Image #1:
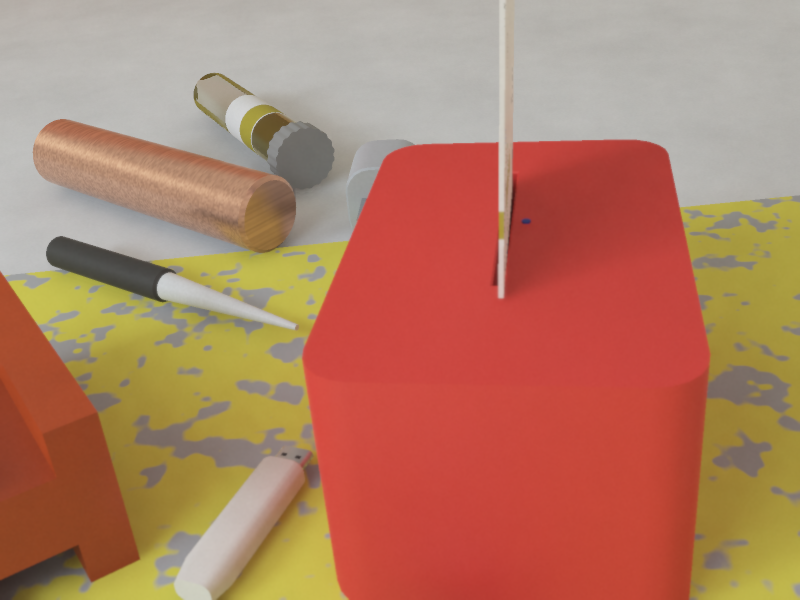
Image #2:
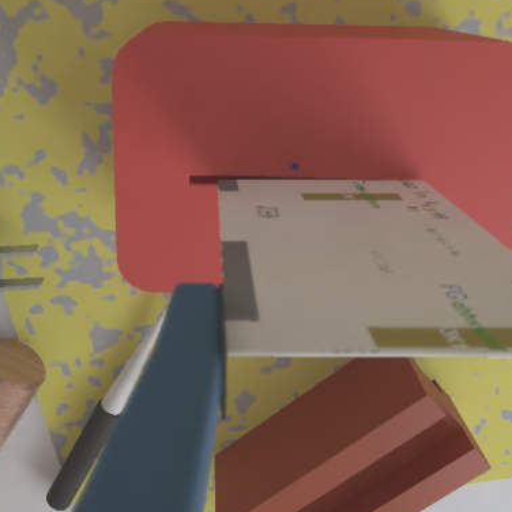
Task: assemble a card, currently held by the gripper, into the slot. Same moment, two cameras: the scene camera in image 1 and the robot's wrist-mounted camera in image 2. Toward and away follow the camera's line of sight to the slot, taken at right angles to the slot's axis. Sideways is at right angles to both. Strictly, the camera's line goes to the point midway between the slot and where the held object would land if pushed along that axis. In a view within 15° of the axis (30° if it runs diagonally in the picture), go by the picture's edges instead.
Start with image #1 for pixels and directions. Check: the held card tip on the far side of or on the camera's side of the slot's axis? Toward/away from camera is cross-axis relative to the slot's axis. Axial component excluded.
camera's side

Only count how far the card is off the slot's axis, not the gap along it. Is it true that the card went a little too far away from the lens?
No

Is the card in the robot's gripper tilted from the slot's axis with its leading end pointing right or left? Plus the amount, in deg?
2.1 deg left

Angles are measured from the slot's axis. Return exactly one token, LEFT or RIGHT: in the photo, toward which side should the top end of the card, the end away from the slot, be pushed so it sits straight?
LEFT

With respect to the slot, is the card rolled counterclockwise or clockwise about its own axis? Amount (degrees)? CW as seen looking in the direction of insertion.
1.2 deg counterclockwise

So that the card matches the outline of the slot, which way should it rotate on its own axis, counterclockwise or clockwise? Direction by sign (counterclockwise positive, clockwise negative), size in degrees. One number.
-1.2
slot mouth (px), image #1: (506, 222)
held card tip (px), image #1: (506, 235)
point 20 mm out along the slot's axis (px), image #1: (503, 135)
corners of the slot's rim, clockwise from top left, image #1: (508, 172), (517, 172), (503, 284), (492, 284)
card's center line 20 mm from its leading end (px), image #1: (506, 146)
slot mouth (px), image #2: (293, 182)
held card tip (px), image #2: (320, 181)
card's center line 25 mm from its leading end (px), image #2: (339, 210)
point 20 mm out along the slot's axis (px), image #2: (305, 207)
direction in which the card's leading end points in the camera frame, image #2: [0.01, -0.29, 0.96]
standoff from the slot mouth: 0.3 mm
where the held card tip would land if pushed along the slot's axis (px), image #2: (320, 181)
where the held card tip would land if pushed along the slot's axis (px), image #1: (506, 236)

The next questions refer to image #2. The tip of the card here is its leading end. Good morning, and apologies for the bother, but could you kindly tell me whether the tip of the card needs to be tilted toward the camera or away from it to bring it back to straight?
Toward

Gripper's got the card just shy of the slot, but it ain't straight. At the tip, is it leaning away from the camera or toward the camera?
Away
